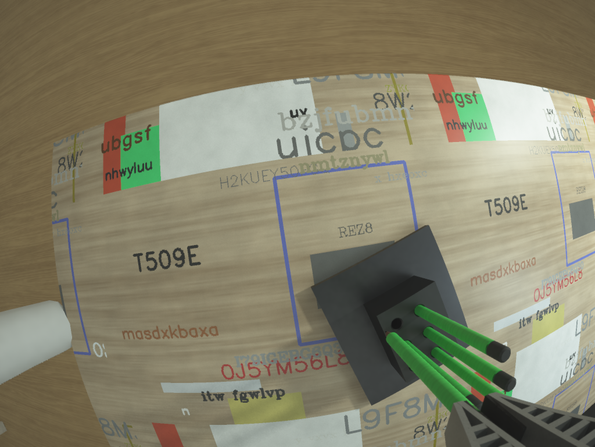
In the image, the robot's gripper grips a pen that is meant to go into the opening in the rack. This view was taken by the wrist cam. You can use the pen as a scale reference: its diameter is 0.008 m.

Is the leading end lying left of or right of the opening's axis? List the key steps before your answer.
Leading end at (385, 331), opening at (396, 324)
Gap along the axis ≈ 15.8 mm
Pushed straight in, it lands at (378, 325)
Its miss has a component of 18.3 px left
Scale that way ≈ 1.27 px/mm
Offset = 18.3 / 1.27 = 14.4 mm
Answer: left
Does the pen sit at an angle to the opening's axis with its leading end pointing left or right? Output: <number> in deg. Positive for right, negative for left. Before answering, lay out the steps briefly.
Leading end at (385, 331)
50 mm back along its center line: (413, 359)
If it were straight, that would be at (415, 359)
The difference has a component of 1.9 px left
At about 1.73 px/mm, that's 1.9 / 1.73 = 1.1 mm
Its back end leans asin(1.1 / 50) = 1° that way, so its leading end points right
Answer: +1
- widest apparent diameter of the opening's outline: 11 px
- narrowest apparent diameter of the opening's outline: 10 px
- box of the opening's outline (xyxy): [391, 318, 402, 329]
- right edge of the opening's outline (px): (402, 323)
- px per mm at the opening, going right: 1.2
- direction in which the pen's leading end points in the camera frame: [0.00, 0.06, 1.00]
